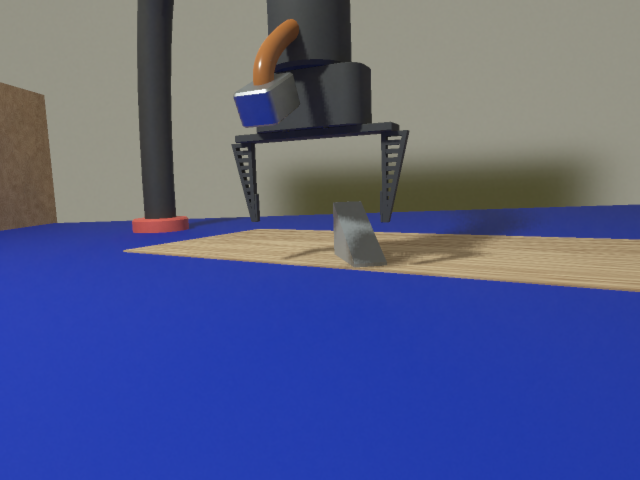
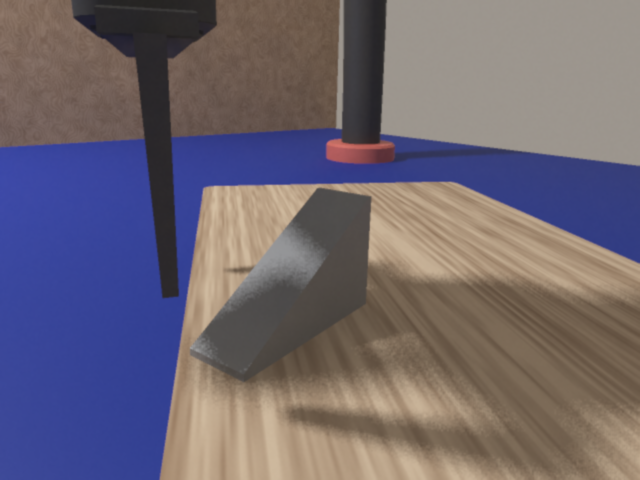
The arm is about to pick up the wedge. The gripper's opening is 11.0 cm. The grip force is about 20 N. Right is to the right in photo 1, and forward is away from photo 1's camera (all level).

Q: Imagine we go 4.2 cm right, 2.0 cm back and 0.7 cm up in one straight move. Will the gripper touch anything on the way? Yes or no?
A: No
